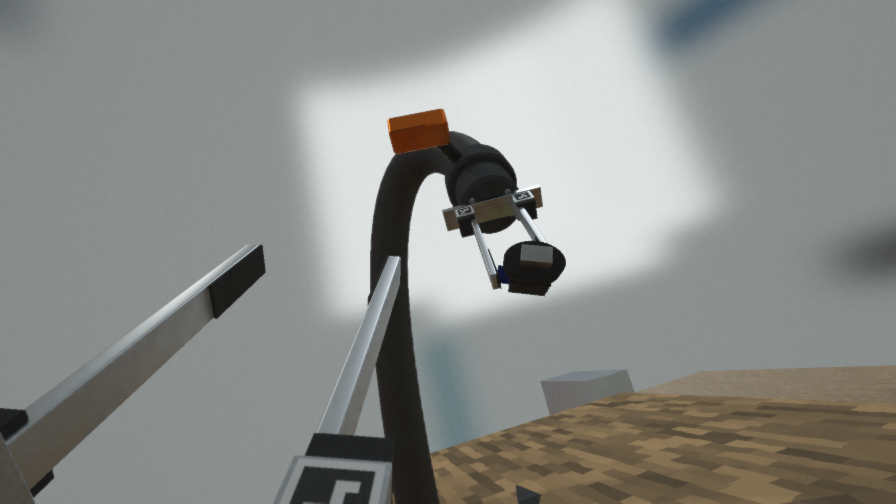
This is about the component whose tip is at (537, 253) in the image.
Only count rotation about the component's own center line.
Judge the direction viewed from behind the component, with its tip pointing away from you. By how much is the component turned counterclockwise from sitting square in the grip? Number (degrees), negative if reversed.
21
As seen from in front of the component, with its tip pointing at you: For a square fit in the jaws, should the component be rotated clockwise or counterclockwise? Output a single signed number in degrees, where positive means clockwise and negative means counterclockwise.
-21
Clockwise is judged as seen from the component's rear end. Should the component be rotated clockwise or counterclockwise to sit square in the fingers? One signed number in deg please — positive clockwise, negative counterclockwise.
21
